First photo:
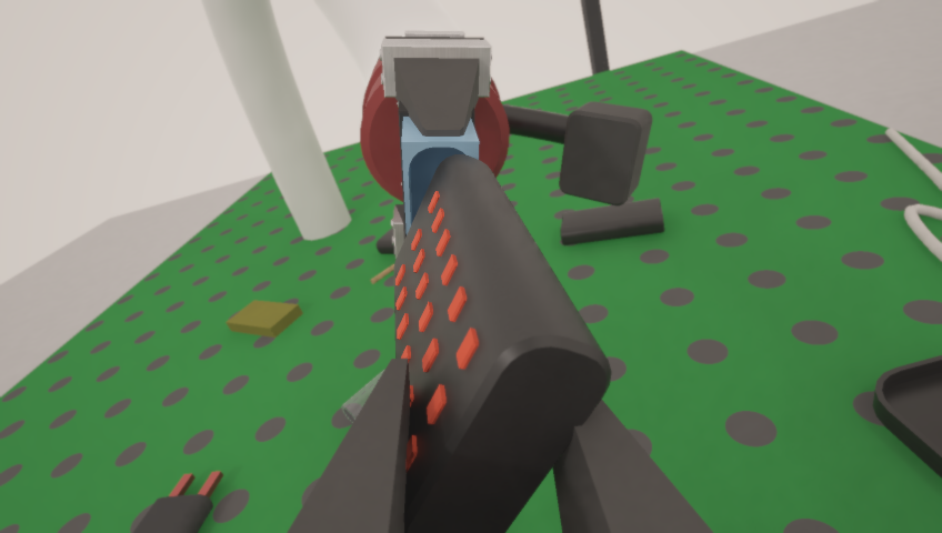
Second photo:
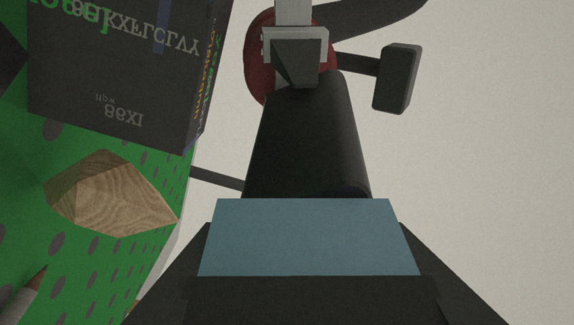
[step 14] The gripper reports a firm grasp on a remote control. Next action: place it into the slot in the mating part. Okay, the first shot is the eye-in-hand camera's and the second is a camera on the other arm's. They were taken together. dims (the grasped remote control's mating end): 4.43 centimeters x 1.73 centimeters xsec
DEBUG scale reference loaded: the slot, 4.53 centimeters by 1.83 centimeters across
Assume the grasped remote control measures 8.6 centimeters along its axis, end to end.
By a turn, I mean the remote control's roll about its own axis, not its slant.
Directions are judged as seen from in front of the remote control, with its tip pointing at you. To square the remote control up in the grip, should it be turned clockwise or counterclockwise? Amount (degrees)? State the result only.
clockwise, 24°
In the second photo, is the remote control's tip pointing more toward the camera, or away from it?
toward
